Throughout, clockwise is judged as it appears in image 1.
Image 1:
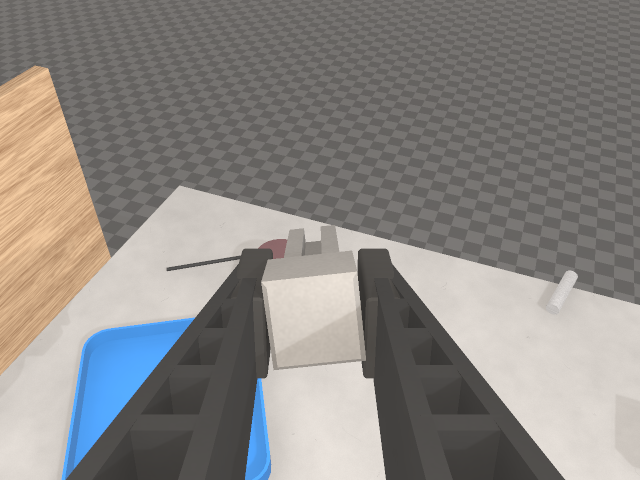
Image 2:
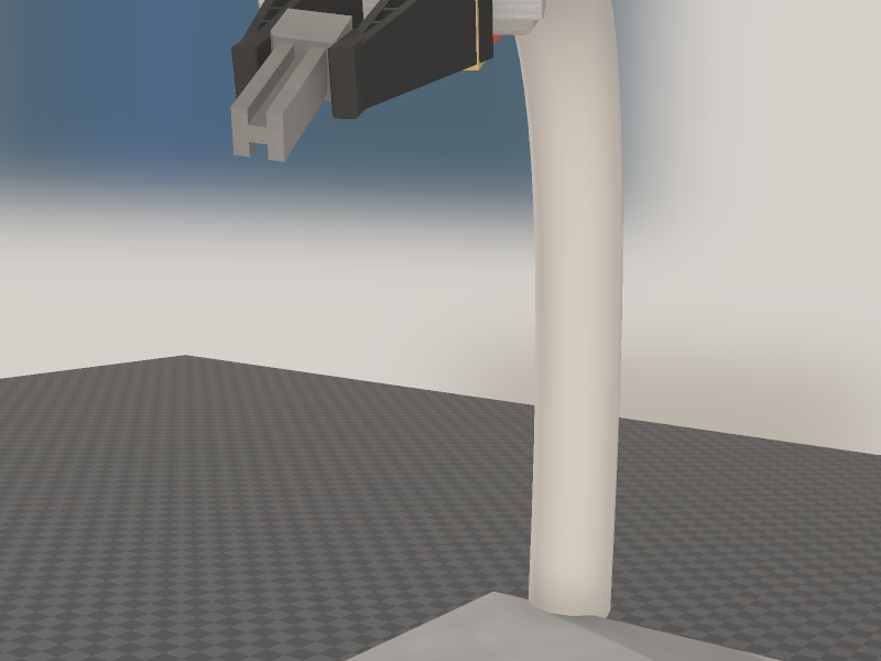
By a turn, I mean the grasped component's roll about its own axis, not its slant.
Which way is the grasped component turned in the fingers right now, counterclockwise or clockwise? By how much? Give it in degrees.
Counterclockwise, 6 degrees
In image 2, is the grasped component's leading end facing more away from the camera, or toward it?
Toward
